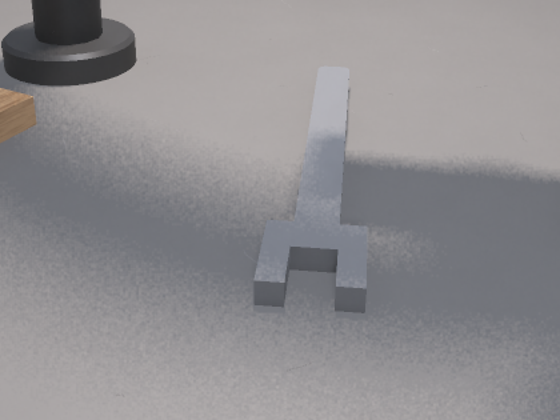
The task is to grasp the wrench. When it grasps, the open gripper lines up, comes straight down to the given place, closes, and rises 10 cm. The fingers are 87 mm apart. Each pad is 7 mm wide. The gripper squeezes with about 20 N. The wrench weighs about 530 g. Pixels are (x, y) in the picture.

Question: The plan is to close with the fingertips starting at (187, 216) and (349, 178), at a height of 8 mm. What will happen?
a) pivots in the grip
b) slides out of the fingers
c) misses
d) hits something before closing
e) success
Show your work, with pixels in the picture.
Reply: Way in: clear.
The fingers overlap it by 4 mm from their tips.
Width at the pads: 32 mm
Once gripped, the pads press on it about 30° from head-on.
Weight: about 530 g
Center of mass: (323, 168), 20 mm horizontally from the middle of where it's gripped
That's more twist than the pads can resist.
Answer: a
